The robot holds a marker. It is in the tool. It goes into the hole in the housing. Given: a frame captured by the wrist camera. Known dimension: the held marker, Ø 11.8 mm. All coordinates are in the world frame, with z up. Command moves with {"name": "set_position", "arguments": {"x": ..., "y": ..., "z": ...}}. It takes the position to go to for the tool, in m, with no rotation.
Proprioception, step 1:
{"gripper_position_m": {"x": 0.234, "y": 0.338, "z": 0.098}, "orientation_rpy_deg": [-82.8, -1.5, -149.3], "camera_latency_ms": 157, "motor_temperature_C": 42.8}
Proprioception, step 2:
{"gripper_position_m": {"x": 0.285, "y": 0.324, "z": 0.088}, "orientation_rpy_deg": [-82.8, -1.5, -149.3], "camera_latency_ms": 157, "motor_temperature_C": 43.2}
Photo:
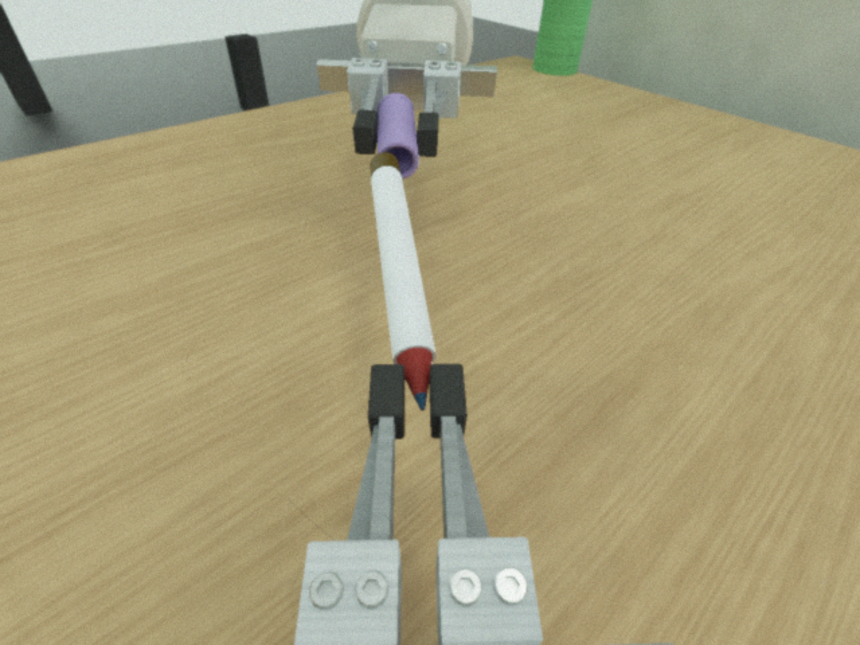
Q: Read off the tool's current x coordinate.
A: 0.285 m
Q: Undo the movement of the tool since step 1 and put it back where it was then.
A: {"name": "set_position", "arguments": {"x": 0.234, "y": 0.338, "z": 0.098}}
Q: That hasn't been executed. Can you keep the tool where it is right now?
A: {"name": "set_position", "arguments": {"x": 0.285, "y": 0.324, "z": 0.088}}
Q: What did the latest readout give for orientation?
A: [-82.8, -1.5, -149.3]
